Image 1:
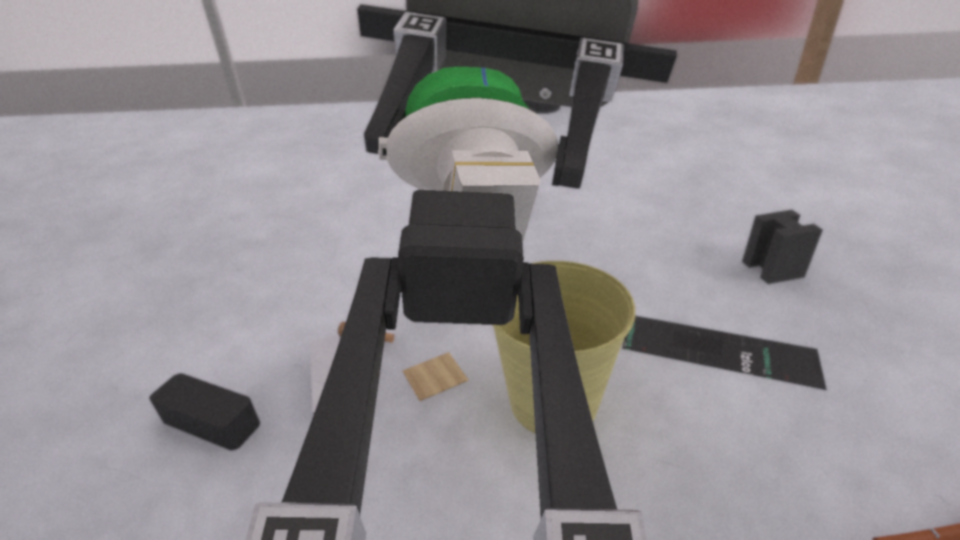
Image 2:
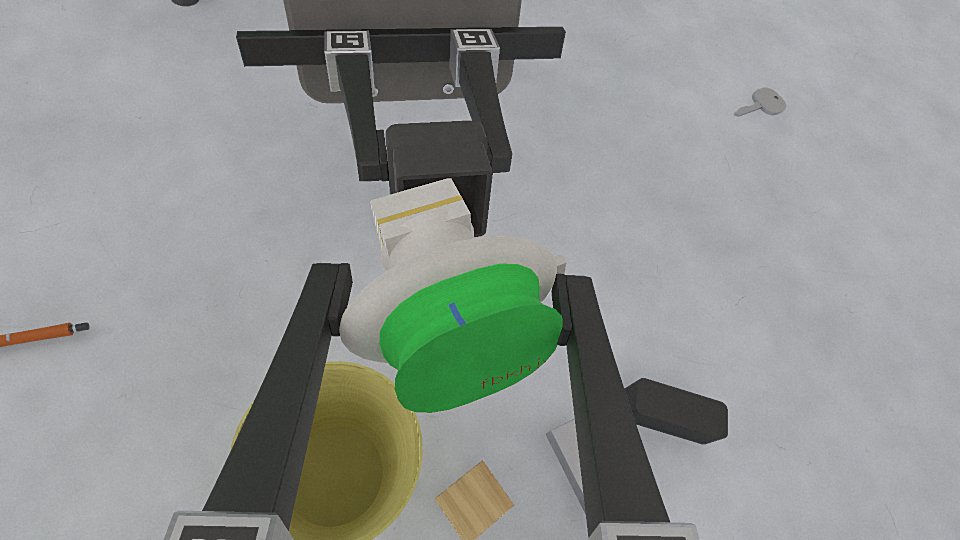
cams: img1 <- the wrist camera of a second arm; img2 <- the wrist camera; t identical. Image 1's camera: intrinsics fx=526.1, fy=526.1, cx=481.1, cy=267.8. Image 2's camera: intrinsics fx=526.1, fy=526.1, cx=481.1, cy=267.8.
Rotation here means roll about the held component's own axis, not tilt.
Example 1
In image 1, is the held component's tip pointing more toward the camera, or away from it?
toward
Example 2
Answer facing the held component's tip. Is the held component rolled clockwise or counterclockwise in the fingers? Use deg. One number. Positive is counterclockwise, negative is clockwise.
-5
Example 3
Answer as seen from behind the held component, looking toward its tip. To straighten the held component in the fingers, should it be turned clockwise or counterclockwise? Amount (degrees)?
clockwise, 5°
